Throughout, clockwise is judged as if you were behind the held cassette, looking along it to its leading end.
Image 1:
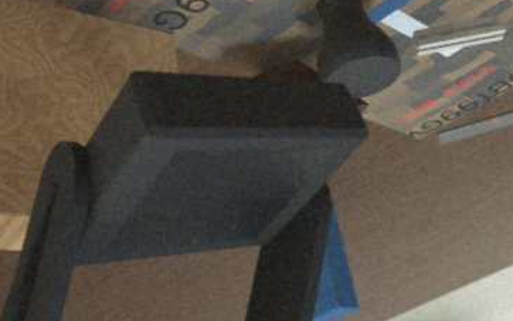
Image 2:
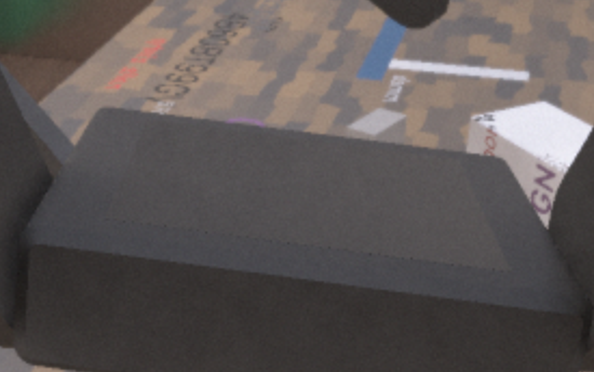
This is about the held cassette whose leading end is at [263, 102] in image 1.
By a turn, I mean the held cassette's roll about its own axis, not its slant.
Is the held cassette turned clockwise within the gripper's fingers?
yes
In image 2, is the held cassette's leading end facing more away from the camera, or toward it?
away
